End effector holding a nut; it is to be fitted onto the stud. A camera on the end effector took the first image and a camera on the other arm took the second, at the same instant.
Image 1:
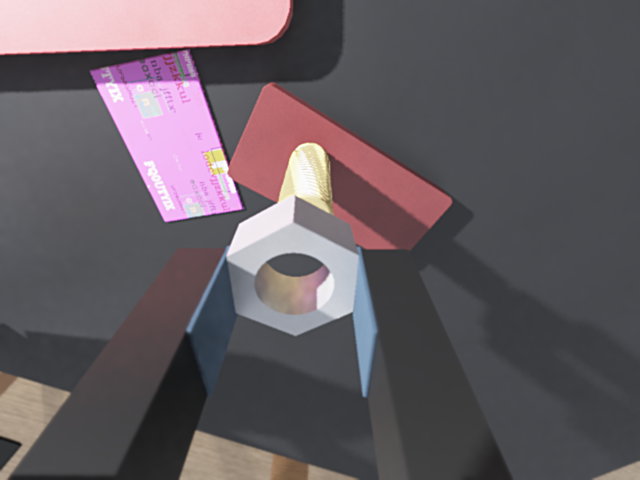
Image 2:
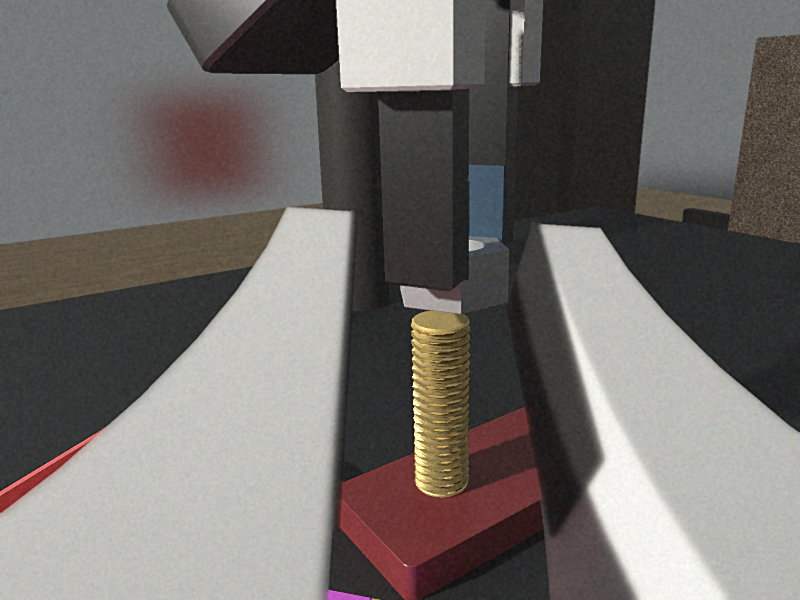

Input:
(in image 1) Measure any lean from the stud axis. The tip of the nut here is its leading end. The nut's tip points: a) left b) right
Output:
a

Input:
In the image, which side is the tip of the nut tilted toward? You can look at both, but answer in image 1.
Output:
Left

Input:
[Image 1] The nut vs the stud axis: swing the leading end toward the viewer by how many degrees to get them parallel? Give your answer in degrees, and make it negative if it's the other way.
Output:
+1

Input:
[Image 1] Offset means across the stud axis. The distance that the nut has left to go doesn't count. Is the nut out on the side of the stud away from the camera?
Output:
Yes

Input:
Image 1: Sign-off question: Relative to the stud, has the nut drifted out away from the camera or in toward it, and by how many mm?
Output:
Out away from the camera, 5.1 mm

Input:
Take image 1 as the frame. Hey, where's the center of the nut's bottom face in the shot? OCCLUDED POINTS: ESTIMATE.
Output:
(296, 250)

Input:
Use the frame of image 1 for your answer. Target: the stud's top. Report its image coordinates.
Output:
(303, 222)

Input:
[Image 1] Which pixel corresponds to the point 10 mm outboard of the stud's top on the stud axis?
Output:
(302, 238)

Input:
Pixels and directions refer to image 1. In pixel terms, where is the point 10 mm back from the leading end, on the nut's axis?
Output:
(295, 269)

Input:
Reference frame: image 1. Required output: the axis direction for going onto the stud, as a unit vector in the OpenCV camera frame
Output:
[0.00, -0.52, 0.85]

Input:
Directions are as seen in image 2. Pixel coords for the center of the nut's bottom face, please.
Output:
(452, 297)

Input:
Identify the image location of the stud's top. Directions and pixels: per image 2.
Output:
(440, 319)

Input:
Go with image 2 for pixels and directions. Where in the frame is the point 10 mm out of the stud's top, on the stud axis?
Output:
(440, 290)

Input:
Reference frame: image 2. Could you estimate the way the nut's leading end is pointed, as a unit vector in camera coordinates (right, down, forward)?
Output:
[0.02, 0.96, 0.28]

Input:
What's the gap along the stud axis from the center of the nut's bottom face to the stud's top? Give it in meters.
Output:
0.0091 m

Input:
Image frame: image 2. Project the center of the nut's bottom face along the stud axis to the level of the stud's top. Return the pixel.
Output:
(452, 323)

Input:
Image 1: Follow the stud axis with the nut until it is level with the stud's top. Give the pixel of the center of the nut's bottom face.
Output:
(297, 235)
